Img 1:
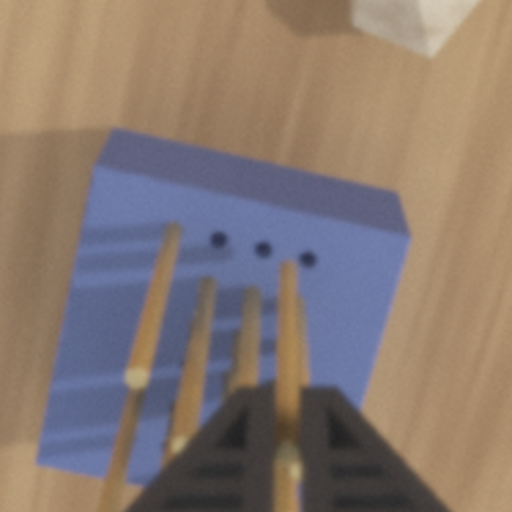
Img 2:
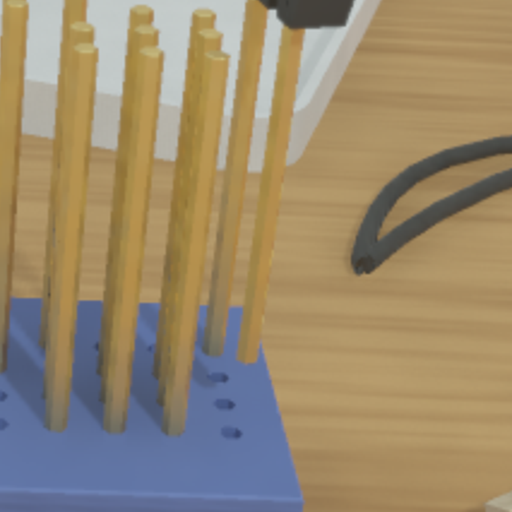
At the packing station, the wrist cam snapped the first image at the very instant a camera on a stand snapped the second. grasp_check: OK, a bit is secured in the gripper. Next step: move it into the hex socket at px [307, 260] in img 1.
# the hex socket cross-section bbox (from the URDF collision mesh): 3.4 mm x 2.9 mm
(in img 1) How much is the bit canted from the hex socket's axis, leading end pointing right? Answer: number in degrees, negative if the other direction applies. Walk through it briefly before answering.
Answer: Leading end at (287, 267)
50 mm back along its center line: (287, 423)
If it were straight, that would be at (290, 424)
The difference has a component of 2.6 px left
At about 8.57 px/mm, that's 2.6 / 8.57 = 0.3 mm
Its rear end leans asin(0.3 / 50) = 0° that way
=> 0

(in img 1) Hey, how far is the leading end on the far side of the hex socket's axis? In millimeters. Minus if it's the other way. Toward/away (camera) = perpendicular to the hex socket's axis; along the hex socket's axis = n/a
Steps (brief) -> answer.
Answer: Img 1: leading end at (287, 267), hex socket at (307, 260)
Img 2: leading end at (246, 359), hex socket at (230, 432)
Let g be the gap along the axis, d the offset away from img 1's camera, and s the offset to the right in img 1
s ≈ -3.2 mm
In img 1 it looks 1.0 mm out along the axis: 0.36 g + 0.93 d + 0.02 s = 1.0
In img 2 it looks 10.0 mm out along the axis: 0.86 g - 0.23 d - 0.46 s = 10.0
Solving: g = 9.3 mm, d = -2.4 mm
=> -2.4

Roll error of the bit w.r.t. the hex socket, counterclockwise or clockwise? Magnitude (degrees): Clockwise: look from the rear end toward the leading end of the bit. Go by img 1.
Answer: Can't tell exactly from this view: somewhere between 6° counterclockwise and 40° counterclockwise. A closer look or another angle would help.
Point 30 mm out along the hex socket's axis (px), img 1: (312, 337)
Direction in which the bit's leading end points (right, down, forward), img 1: [0.00, -0.32, 0.95]
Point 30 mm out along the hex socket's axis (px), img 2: (258, 232)
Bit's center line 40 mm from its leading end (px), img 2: (286, 76)
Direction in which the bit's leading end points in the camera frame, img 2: [-0.07, 0.84, 0.53]
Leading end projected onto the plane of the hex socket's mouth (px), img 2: (238, 418)
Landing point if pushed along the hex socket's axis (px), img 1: (287, 246)
